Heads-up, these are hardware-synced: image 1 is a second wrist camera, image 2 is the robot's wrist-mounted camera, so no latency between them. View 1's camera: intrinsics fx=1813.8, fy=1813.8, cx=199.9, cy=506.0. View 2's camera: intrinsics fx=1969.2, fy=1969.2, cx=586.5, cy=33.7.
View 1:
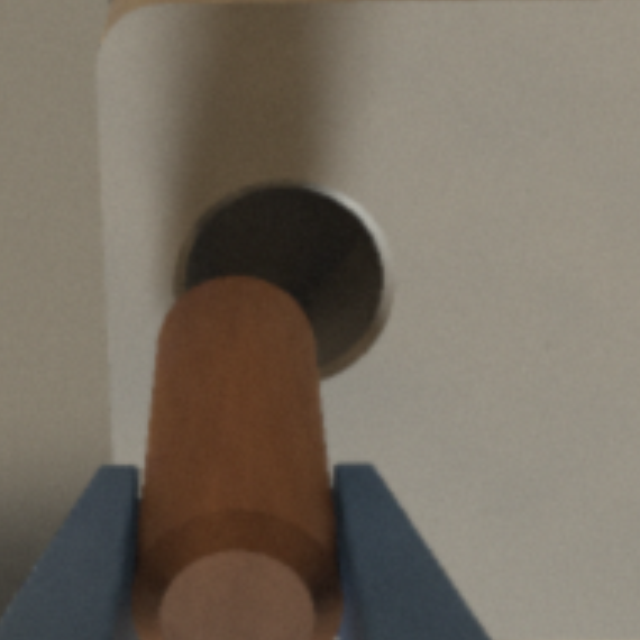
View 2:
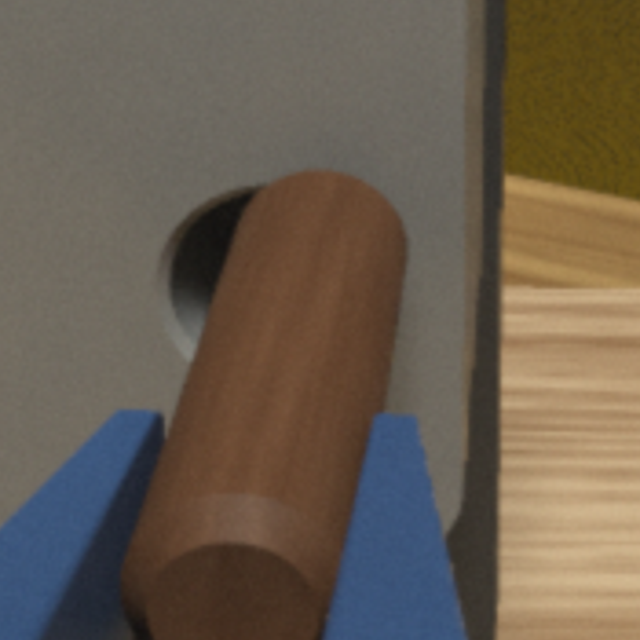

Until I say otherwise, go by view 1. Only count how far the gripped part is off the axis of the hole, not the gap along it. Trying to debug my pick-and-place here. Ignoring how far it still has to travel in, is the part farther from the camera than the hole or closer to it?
Farther
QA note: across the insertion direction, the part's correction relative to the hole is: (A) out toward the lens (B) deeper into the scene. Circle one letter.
A
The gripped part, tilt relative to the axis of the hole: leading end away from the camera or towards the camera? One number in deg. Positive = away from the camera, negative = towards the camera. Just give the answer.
+2
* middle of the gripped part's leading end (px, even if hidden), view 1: (235, 343)
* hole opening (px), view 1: (284, 286)
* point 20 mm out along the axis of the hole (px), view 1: (291, 376)
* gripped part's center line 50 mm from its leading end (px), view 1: (237, 618)
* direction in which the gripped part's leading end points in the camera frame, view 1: [0.02, -0.44, 0.90]
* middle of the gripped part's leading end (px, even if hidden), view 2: (324, 237)
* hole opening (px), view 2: (273, 293)
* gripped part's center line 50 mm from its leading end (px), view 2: (233, 613)
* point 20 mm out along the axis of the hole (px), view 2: (237, 413)
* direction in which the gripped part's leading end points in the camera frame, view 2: [-0.02, -0.35, 0.94]
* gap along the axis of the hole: 0.3 mm
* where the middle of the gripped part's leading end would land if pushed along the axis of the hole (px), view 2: (324, 236)
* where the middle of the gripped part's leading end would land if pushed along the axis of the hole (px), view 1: (235, 342)
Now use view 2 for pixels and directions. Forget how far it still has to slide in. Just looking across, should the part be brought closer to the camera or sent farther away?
farther away
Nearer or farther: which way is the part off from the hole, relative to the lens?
Nearer
